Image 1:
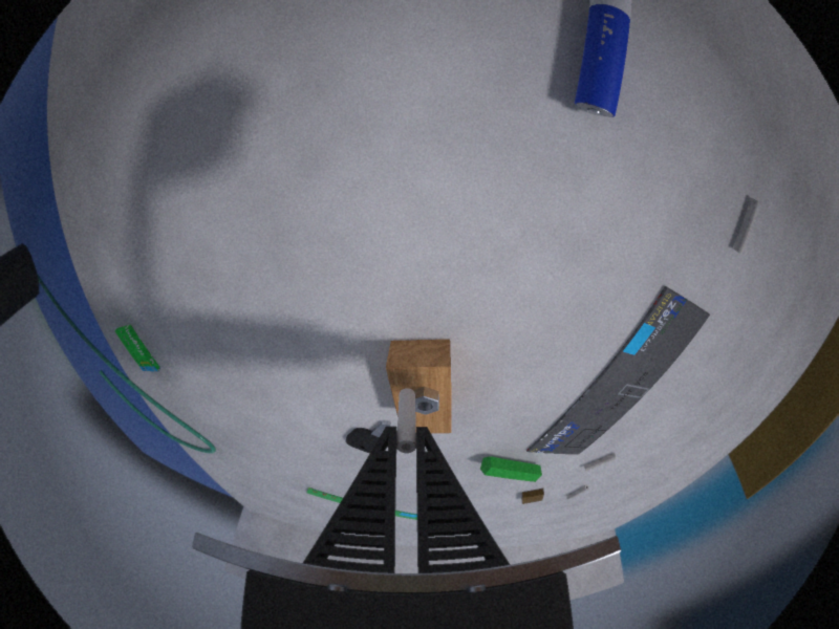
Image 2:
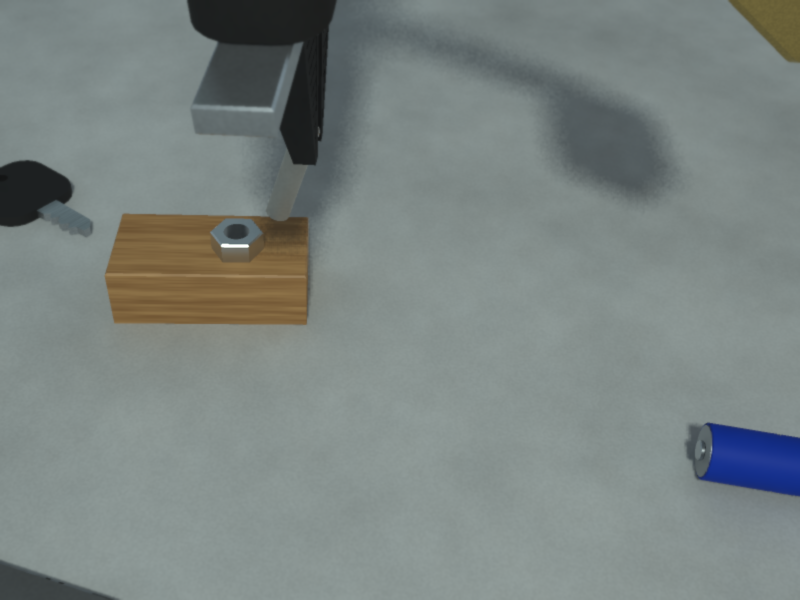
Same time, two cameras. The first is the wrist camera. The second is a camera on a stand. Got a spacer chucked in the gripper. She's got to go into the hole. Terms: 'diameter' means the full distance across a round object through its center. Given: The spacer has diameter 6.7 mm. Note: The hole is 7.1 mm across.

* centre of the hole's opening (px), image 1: [424, 406]
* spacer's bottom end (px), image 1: [407, 394]
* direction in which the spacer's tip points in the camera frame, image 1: [-0.03, -0.33, 0.94]
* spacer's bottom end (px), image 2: [277, 212]
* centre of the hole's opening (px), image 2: [236, 231]
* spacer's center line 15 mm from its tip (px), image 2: [291, 173]
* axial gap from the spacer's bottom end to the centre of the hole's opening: 1.9 mm
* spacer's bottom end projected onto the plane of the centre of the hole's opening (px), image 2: [277, 218]
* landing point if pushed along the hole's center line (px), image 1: [407, 391]
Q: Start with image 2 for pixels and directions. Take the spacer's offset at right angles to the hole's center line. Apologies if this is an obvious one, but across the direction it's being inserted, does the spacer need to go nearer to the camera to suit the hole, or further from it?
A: nearer
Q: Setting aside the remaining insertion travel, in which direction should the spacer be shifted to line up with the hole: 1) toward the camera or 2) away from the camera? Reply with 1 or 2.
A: 1
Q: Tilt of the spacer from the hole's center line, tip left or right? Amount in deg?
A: left, 15.3°
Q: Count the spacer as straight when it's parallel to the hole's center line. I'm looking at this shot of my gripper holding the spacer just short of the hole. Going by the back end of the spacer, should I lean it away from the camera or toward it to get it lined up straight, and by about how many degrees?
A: Away from the camera, 7.8°
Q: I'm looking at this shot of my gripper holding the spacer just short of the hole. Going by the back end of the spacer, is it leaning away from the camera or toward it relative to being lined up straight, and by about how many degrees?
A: Toward the camera, 7.8°
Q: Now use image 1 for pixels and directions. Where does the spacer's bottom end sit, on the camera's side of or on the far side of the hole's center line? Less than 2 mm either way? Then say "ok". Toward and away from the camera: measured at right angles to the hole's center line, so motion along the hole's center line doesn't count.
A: camera's side
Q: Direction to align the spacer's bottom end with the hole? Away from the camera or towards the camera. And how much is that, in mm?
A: away, 10.0 mm
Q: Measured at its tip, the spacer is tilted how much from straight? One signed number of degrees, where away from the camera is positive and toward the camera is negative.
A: +16.7°
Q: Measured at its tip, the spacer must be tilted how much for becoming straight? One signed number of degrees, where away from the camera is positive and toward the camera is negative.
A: -16.7°
